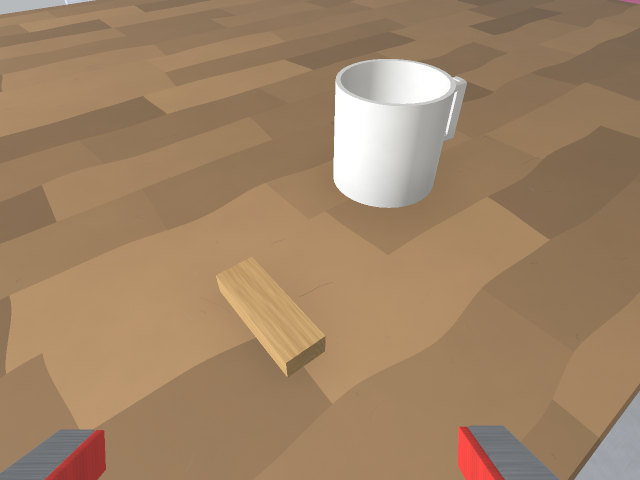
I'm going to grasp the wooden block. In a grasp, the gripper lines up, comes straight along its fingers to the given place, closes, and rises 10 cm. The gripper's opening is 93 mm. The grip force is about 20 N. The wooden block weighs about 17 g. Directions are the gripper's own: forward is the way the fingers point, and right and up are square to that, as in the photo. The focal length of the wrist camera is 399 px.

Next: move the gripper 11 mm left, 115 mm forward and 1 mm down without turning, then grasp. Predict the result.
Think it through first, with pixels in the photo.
Open fingertips: (197, 329) and (365, 328)
Their height above the table: 8 mm
Way in: clear.
The fingers overlap it by 16 mm from their tips.
Width at the pads: 39 mm
Once gripped, the pads press on it head-on.
Weight: about 17 g
Center of mass: (267, 311)
The pads can hold that.
Answer: It's held firmly, and lifts cleanly.

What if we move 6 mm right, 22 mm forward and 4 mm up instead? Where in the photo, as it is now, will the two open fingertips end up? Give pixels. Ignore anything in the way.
(160, 396) and (451, 393)

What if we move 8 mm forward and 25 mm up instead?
(118, 346) and (448, 343)

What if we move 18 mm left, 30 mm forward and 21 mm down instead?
(101, 457) and (373, 454)
